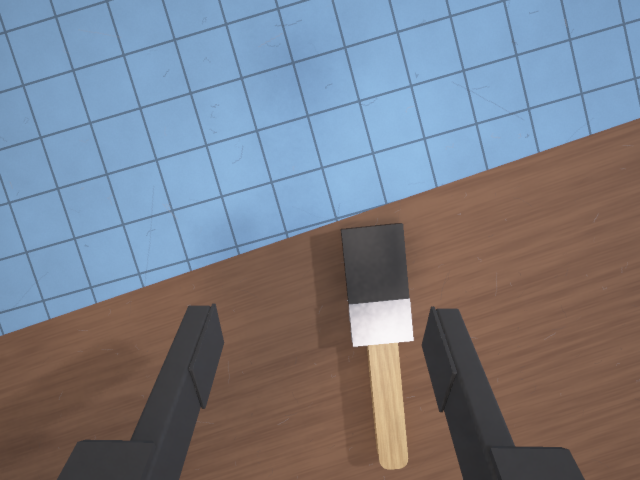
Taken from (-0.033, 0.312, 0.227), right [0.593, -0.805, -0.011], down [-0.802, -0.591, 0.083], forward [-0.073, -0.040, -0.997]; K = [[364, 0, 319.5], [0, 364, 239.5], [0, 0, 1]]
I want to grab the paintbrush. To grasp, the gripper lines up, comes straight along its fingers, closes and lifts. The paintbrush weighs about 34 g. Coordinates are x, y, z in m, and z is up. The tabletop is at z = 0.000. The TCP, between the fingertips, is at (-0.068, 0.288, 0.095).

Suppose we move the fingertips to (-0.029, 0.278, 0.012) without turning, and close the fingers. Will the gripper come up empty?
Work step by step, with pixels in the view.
Open fingertips: (310, 237) and (439, 238)
Their height above the table: 0.012 m
Way in: clear.
The fingers overlap it by 0.006 m from their tips.
Width at the pads: 0.037 m
Once gripped, the pads press on it about 10° from head-on.
Weight: about 34 g
Center of mass: (380, 332)
The pads can hold that.
Answer: No.

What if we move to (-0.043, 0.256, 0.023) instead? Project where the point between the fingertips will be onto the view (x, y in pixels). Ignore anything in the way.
(394, 281)

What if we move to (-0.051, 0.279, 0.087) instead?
(365, 295)

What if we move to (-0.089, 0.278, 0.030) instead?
(314, 327)

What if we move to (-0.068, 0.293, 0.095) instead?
(312, 317)

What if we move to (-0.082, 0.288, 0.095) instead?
(300, 354)

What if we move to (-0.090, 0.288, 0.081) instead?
(291, 355)

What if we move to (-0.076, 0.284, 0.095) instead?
(316, 348)

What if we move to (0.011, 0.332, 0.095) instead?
(355, 73)
